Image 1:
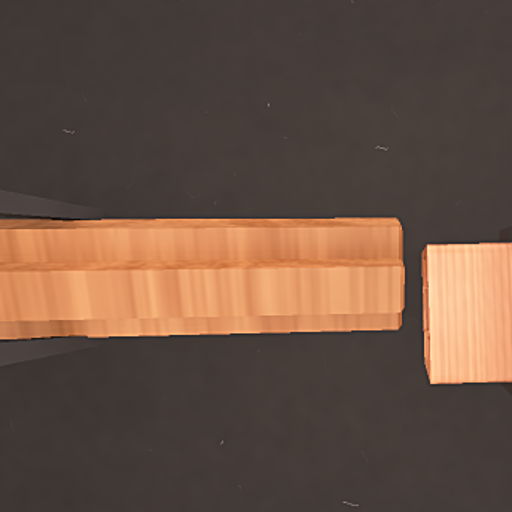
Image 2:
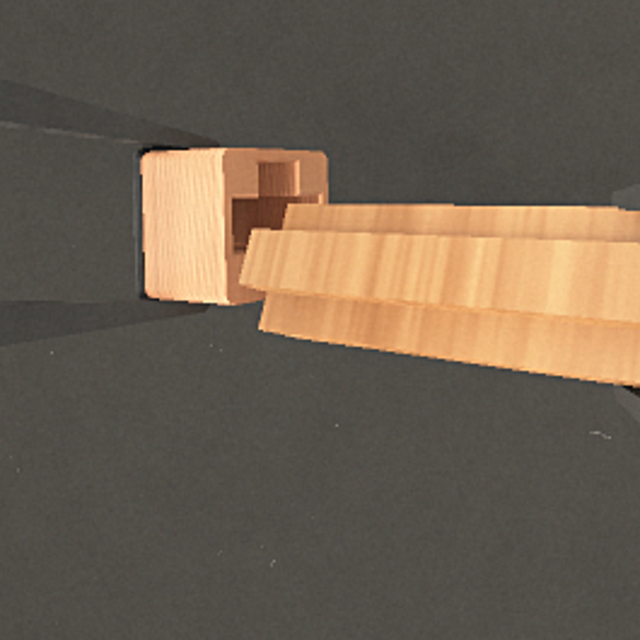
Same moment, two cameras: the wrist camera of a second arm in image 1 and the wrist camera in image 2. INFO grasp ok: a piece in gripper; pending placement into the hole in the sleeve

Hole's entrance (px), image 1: (425, 310)
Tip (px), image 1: (400, 272)
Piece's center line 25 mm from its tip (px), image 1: (323, 273)
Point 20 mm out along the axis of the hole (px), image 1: (366, 311)
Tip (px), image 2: (289, 271)
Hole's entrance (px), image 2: (280, 223)
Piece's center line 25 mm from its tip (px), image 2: (359, 276)
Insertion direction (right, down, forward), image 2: [-0.87, 0.00, 0.50]
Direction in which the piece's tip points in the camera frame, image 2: [-0.83, -0.01, 0.55]
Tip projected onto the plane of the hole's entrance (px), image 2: (267, 270)
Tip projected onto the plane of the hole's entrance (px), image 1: (425, 272)
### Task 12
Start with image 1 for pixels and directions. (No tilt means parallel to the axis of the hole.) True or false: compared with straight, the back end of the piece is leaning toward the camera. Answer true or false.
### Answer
true
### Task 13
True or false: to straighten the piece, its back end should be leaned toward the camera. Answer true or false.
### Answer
false
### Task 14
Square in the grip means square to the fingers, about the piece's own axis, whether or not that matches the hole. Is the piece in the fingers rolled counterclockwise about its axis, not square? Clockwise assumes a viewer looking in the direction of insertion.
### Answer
No
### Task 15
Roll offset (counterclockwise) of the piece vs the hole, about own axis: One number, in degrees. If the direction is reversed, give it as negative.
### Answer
-19
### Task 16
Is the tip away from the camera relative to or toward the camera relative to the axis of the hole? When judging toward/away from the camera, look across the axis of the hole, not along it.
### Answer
Toward
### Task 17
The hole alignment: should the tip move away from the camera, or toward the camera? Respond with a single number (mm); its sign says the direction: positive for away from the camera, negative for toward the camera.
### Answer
5.8
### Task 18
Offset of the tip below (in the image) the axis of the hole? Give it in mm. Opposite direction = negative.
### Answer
-12.5
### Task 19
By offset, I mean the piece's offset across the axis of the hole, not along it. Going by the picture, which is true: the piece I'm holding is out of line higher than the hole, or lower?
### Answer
higher
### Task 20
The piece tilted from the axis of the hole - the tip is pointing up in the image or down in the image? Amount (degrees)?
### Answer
0°
